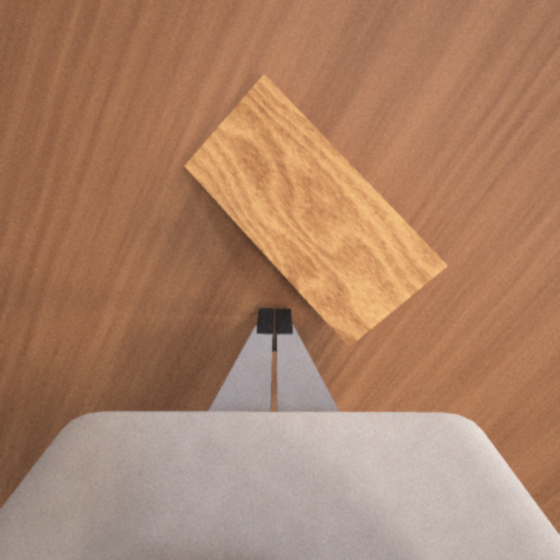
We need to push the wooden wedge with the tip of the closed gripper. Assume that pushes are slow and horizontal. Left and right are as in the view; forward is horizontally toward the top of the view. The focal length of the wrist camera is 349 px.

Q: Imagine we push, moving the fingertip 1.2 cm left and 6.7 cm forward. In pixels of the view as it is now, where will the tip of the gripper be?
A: (247, 180)

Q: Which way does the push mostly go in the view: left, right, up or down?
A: up

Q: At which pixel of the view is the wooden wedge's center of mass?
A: (328, 233)

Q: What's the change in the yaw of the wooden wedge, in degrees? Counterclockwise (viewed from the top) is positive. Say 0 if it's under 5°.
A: -22
